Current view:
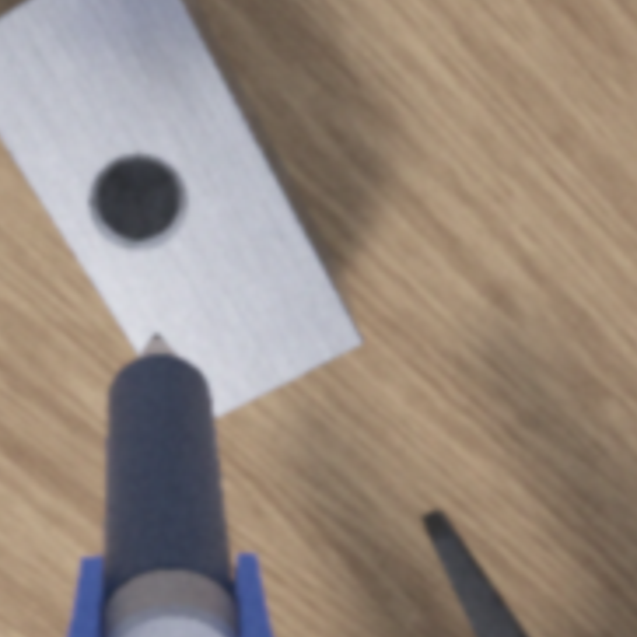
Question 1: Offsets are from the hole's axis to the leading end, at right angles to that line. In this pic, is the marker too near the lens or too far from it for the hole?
Too near

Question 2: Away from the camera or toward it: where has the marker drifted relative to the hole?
Toward it

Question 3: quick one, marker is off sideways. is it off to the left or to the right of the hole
to the right

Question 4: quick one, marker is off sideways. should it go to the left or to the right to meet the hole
to the left
